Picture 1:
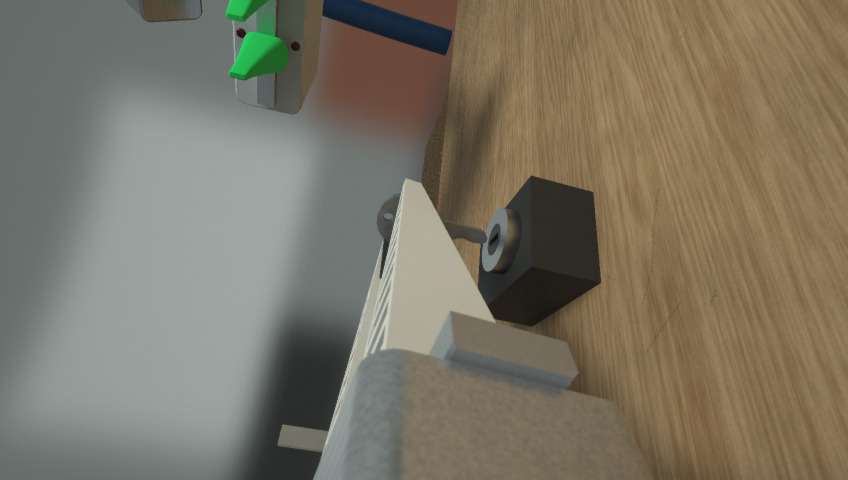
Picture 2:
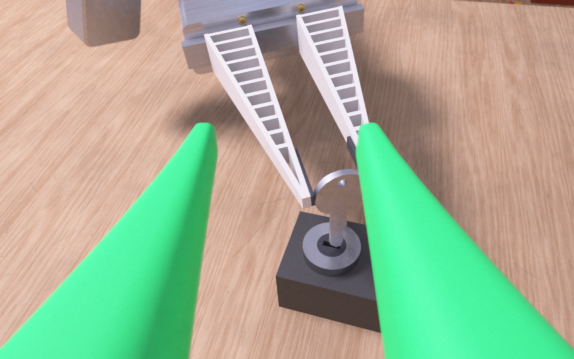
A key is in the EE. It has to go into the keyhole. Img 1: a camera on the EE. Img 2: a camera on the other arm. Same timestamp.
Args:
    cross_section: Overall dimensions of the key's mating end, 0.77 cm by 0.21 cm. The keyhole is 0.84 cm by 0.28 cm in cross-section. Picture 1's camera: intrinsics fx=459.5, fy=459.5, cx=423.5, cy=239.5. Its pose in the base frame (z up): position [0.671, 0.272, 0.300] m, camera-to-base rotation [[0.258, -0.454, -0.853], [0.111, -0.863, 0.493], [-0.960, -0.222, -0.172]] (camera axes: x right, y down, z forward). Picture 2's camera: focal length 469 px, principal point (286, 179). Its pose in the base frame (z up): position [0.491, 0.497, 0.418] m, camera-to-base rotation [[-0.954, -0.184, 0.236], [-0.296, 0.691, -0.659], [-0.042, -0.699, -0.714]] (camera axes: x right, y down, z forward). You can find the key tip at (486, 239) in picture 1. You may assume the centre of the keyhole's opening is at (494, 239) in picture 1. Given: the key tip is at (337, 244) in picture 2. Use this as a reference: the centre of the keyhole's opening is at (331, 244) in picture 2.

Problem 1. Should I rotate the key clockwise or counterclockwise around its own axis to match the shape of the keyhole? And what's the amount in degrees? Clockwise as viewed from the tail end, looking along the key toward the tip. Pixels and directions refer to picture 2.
35° clockwise

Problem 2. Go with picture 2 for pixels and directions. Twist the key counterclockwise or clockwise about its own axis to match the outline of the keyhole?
clockwise

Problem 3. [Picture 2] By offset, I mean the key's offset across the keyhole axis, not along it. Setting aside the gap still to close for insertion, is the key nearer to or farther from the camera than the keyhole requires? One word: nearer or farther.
nearer

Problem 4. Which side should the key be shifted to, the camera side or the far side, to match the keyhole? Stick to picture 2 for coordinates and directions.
The far side, 1.4 mm.

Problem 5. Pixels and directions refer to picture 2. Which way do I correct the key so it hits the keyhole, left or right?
left

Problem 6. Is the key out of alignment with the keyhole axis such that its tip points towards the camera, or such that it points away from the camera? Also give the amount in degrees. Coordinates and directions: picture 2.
0°
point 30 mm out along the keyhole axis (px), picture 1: (423, 222)
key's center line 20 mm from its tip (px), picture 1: (440, 228)
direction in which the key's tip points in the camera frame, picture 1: [0.96, 0.22, 0.18]
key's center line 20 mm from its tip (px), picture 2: (338, 216)
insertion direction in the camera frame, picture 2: [0.04, 0.70, 0.71]
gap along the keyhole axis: 2.3 mm
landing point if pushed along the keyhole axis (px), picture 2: (337, 247)
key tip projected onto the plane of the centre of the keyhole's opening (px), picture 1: (491, 240)

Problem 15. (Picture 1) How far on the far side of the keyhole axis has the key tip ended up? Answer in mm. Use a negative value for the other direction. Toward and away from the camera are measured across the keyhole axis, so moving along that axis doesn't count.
+2.9
